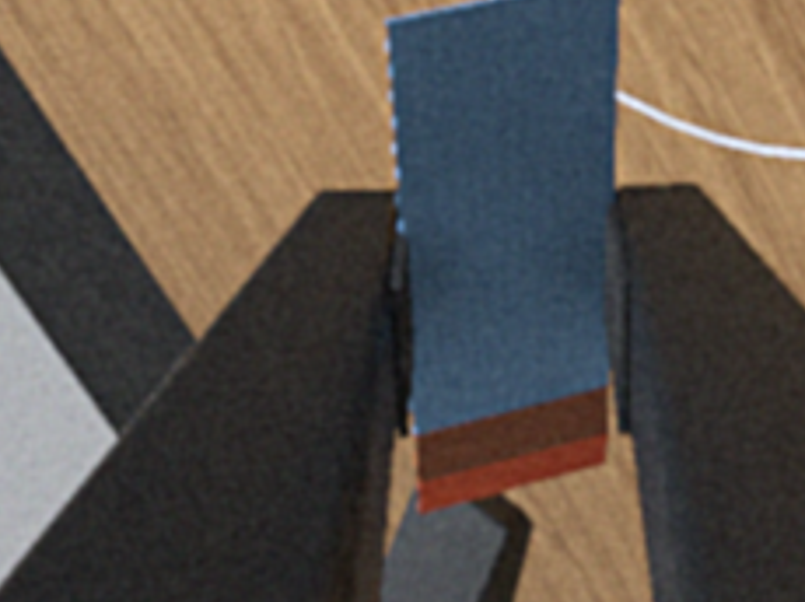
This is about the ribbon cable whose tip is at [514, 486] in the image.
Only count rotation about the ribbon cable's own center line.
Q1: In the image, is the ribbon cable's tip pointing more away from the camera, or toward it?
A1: Away
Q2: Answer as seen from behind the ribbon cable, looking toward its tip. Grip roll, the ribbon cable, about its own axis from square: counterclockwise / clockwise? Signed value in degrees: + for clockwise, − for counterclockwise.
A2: -16
